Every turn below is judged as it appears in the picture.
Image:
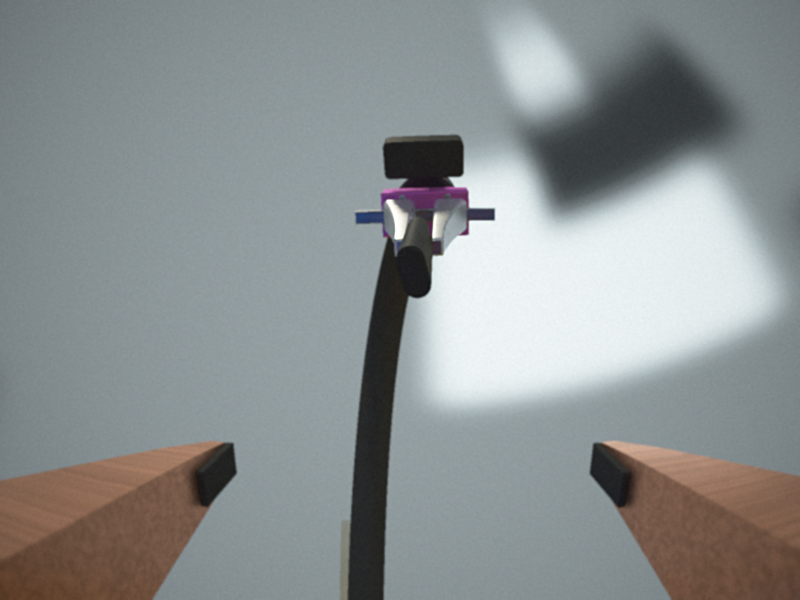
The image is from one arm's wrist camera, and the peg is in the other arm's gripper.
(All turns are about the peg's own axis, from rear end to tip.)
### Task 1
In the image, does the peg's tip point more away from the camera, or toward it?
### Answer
Toward
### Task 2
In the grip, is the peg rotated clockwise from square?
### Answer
No
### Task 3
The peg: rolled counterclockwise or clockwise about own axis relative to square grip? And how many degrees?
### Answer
Counterclockwise, 12.6°
